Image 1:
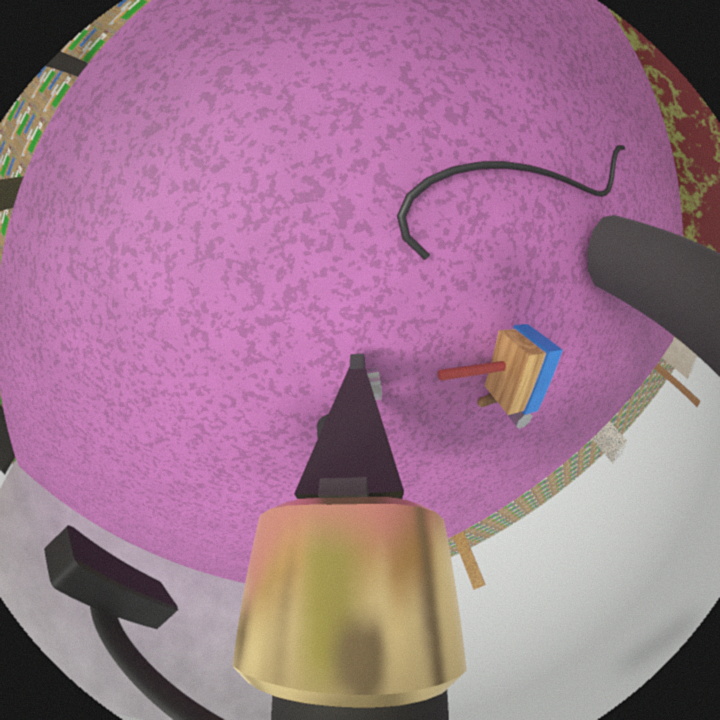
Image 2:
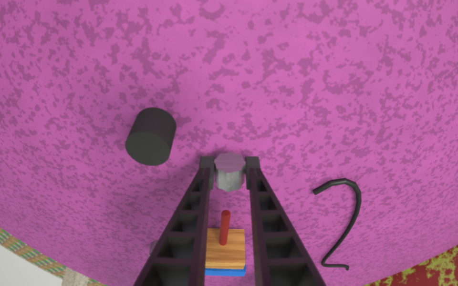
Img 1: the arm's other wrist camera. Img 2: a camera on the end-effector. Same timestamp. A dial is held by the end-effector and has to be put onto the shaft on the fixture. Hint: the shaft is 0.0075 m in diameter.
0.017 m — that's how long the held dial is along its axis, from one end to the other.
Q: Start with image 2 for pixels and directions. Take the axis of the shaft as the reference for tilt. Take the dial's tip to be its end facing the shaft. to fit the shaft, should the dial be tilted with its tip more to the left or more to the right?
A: left
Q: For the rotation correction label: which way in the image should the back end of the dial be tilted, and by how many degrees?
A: Right, 4°
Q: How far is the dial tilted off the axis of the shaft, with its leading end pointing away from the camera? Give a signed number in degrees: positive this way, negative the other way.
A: -4
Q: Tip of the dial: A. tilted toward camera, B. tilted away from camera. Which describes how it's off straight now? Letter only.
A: A
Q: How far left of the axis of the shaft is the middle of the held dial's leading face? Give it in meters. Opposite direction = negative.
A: 0.0000
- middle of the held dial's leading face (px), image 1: (379, 383)
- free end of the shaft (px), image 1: (439, 375)
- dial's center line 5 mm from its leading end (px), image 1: (371, 384)
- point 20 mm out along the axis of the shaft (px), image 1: (410, 379)
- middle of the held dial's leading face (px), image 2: (229, 181)
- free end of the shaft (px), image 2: (226, 212)
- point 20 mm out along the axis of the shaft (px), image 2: (227, 198)
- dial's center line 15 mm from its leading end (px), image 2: (229, 164)
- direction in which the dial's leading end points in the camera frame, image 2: [0.00, 0.80, 0.61]
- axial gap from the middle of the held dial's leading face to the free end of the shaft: 0.0406 m
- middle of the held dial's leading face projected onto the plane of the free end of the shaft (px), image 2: (226, 212)
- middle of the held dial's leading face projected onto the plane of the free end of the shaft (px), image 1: (439, 375)
